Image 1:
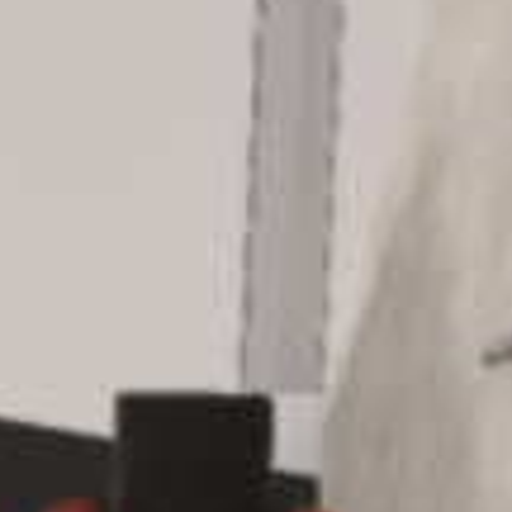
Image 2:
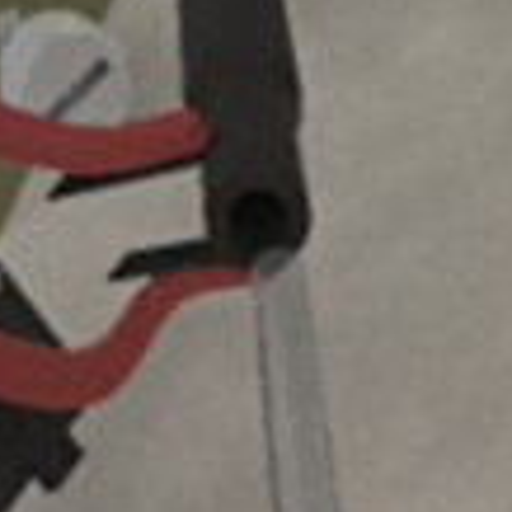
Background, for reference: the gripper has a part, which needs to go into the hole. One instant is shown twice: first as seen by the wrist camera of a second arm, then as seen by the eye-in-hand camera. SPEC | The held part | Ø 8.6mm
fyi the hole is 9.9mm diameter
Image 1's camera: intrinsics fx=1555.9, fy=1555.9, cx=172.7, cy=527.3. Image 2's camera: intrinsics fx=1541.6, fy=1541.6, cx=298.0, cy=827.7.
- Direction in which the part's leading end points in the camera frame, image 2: [-0.07, -0.73, 0.68]
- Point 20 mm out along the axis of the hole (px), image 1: (200, 191)
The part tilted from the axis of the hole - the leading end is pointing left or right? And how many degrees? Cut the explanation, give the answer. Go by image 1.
1° left
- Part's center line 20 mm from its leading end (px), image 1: (291, 187)
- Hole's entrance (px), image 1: (195, 393)
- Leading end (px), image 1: (281, 393)
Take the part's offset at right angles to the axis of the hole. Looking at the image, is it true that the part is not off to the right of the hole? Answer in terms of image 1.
No
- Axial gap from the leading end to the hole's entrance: 0.3 mm
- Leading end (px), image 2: (279, 275)
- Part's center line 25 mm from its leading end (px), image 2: (289, 362)
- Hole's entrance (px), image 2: (258, 222)
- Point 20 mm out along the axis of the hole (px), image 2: (266, 286)
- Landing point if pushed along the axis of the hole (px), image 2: (279, 274)
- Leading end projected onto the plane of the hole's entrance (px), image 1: (281, 395)
